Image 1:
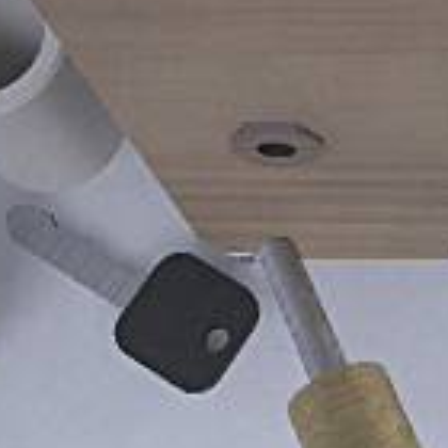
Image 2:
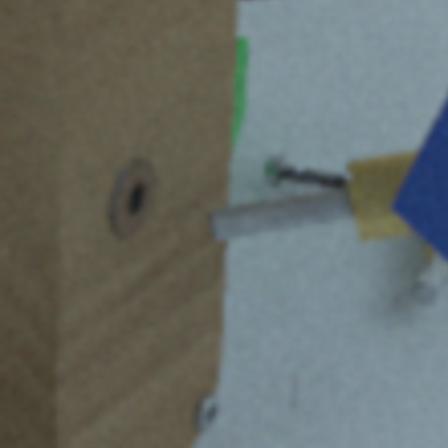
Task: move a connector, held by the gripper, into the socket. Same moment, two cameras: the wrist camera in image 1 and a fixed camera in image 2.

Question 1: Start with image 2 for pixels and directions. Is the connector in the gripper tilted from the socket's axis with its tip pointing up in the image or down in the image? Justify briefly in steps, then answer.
Tip at x=210, y=225
20 mm back along its center line: x=370, y=198
If it were straight, that would be at x=357, y=264
The difference has a component of 67.7 px up in the image
At about 8.29 px/mm, that's 67.7 / 8.29 = 8.2 mm
Its back end leans asin(8.2 / 20) = 24° that way, so its tip points down in the image
Answer: Down

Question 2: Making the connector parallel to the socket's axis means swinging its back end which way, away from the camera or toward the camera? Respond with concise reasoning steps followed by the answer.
If it were straight, the connector would be seen about 66° from end-on
It's seen about 82° from end-on
Its back end leans 82 - 66 = 16° away from the camera, so its tip points toward the camera
Answer: Toward

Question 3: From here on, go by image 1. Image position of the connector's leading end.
x=274, y=245

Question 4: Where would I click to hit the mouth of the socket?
x=276, y=149

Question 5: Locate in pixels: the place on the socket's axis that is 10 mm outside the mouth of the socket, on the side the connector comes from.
x=271, y=238

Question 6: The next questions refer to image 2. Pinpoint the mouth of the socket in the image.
x=135, y=199

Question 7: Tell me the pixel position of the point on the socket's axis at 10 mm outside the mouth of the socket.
x=206, y=218

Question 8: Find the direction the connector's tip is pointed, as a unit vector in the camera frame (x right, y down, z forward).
[-0.98, 0.17, 0.10]

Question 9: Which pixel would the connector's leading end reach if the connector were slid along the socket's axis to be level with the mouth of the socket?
x=136, y=205

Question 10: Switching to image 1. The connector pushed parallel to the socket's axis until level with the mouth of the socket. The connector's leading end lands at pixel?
x=279, y=152

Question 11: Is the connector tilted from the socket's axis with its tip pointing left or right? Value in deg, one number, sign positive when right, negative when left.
-21

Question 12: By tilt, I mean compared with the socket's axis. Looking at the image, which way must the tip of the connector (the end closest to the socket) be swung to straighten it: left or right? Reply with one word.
right
